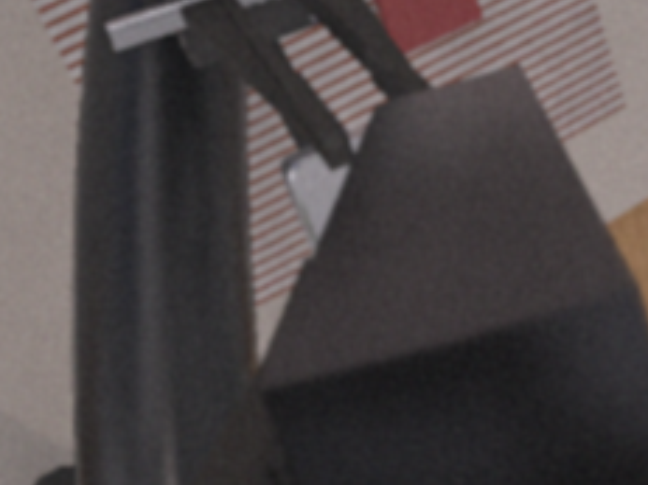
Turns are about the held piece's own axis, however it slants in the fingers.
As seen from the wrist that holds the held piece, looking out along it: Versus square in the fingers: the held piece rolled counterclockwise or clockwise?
counterclockwise
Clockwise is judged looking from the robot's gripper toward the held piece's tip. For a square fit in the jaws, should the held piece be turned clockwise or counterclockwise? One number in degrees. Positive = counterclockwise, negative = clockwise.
-16
